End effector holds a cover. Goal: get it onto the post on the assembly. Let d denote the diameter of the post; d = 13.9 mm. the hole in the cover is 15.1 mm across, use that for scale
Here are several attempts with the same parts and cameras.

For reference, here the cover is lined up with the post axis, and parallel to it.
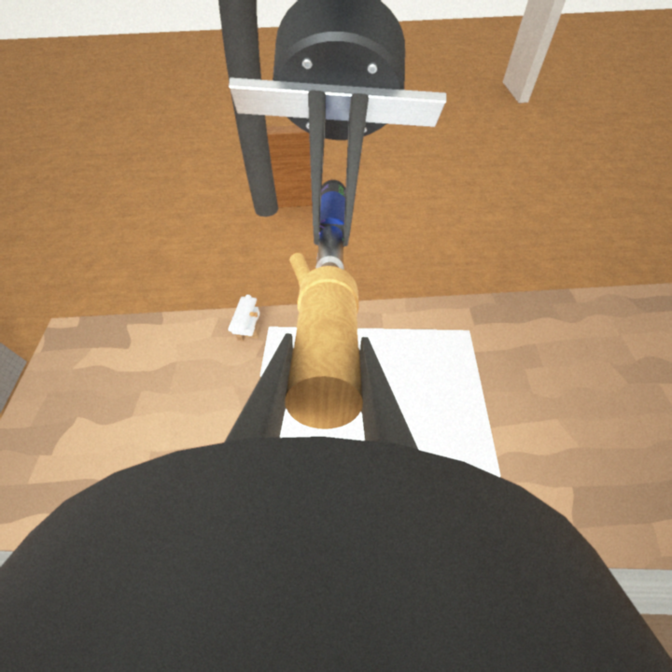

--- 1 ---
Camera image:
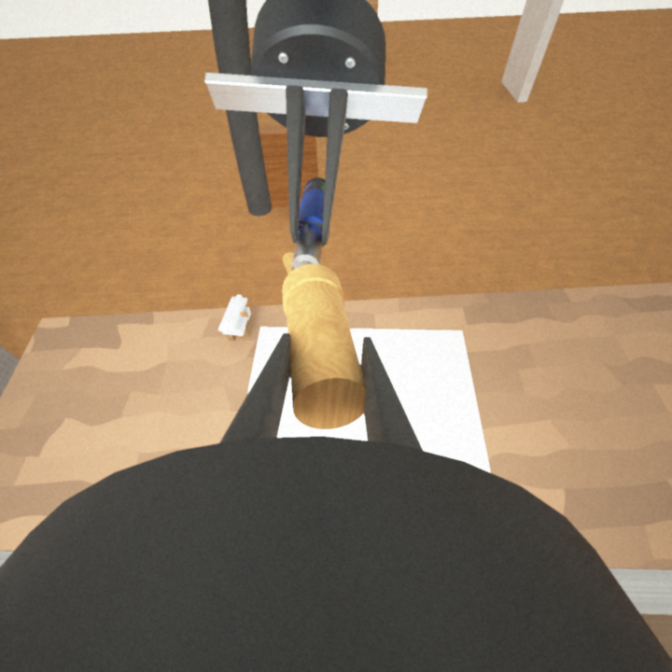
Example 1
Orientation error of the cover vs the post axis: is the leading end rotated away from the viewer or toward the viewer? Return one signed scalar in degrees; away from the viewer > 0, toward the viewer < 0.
0
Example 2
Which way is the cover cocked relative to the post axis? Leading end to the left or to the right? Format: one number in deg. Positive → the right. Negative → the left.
-9
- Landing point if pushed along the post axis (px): (313, 271)

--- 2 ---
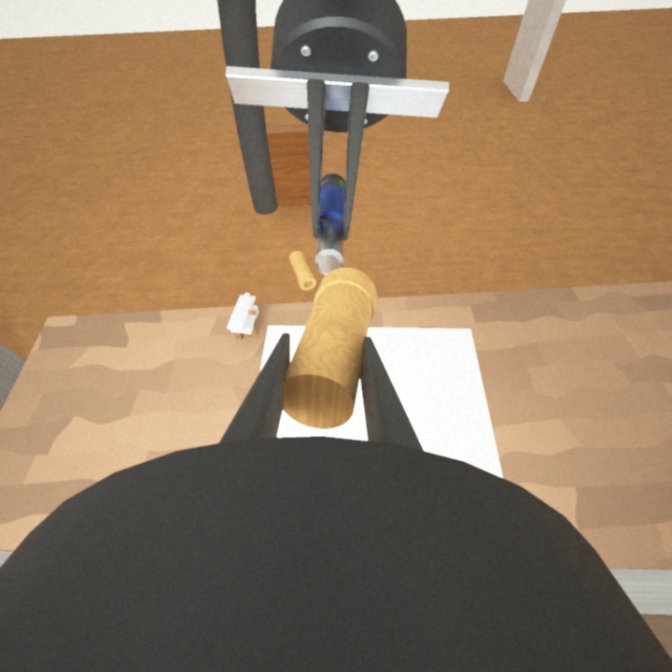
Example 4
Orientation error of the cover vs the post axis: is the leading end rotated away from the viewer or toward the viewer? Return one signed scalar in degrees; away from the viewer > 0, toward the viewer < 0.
1
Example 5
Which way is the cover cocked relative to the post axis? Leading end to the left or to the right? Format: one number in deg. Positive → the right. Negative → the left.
9
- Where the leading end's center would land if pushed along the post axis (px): (347, 275)

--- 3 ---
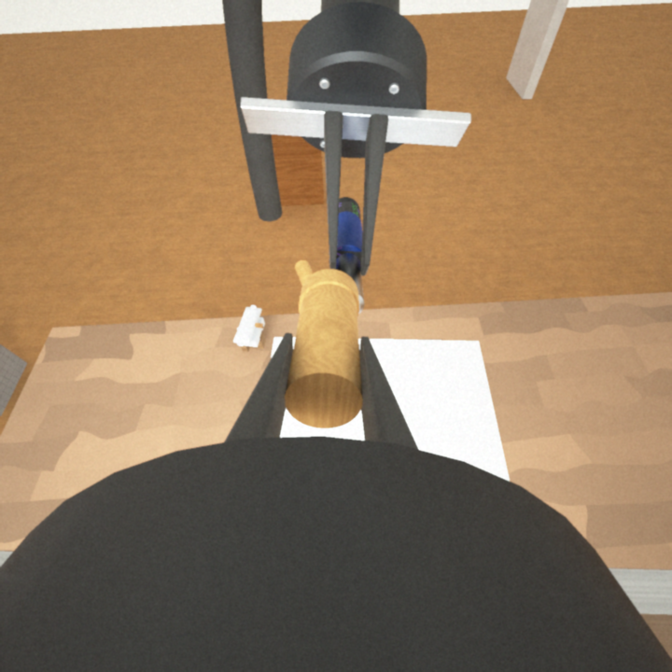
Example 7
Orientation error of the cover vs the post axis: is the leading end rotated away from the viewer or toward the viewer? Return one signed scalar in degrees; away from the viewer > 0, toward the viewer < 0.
3
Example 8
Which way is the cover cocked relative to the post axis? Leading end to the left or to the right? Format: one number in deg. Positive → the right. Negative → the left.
0
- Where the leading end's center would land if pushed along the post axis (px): (329, 294)

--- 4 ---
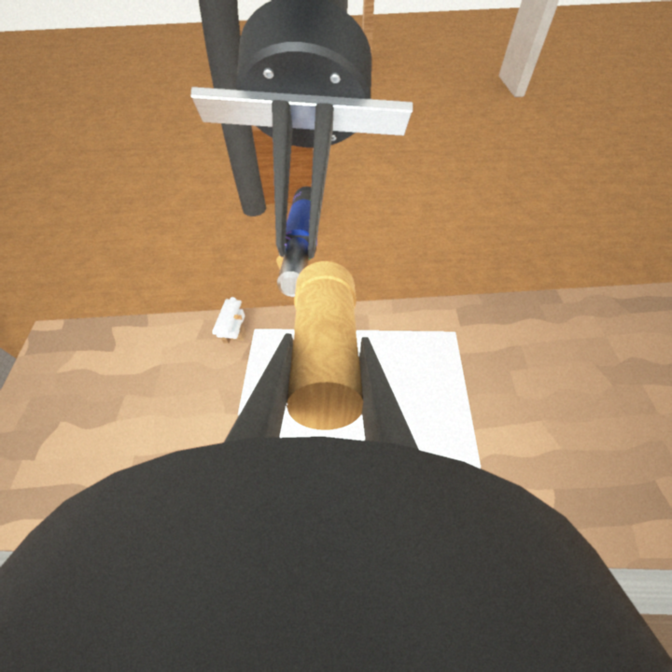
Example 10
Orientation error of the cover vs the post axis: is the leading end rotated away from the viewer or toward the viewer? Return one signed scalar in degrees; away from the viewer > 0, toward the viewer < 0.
-3
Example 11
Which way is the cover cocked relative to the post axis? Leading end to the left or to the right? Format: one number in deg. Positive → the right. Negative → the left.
-2
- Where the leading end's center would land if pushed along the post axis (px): (325, 271)

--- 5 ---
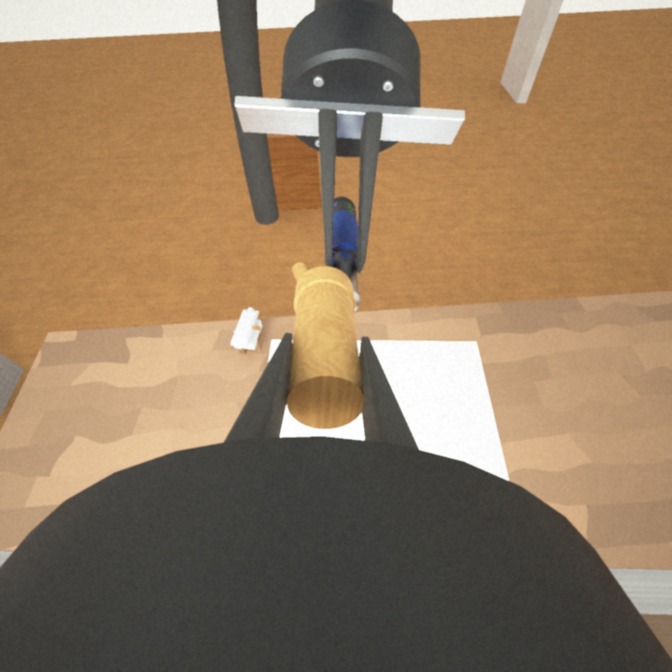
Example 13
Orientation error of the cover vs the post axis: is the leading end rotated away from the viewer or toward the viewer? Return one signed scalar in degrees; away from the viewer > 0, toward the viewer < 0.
0
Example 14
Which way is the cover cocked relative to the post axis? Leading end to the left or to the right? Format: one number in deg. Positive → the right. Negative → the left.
-2
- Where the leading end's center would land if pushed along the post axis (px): (324, 291)

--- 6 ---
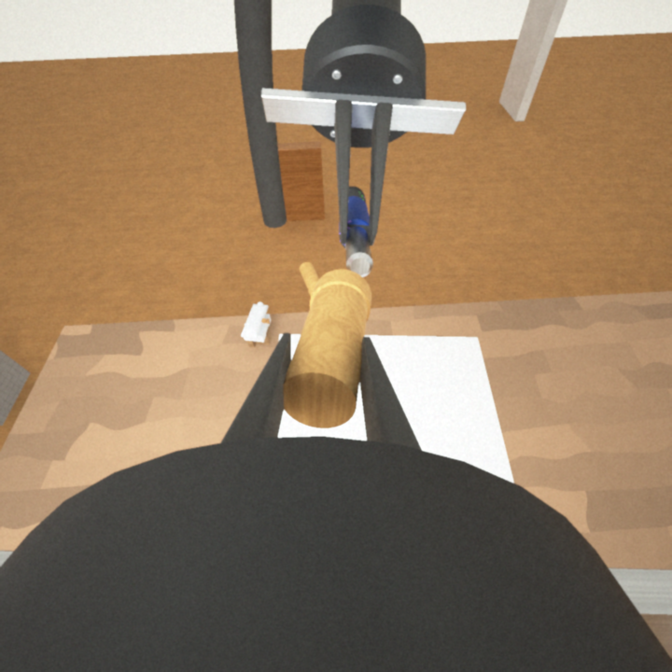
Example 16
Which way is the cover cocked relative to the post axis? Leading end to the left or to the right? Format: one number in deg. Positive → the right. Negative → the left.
7
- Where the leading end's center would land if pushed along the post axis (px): (342, 268)

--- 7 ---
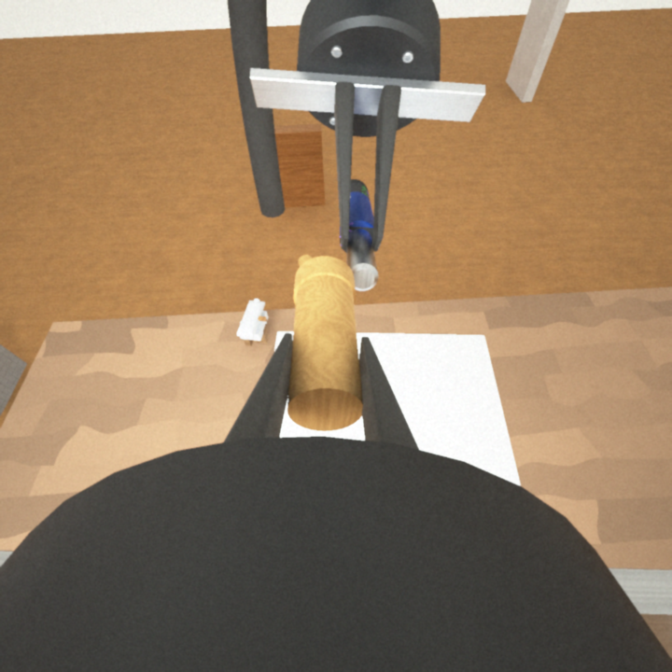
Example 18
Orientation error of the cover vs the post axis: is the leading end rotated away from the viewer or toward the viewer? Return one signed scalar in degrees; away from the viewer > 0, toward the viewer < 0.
-8
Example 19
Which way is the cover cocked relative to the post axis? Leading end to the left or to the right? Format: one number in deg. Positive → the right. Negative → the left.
-2
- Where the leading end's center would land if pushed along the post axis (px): (325, 276)
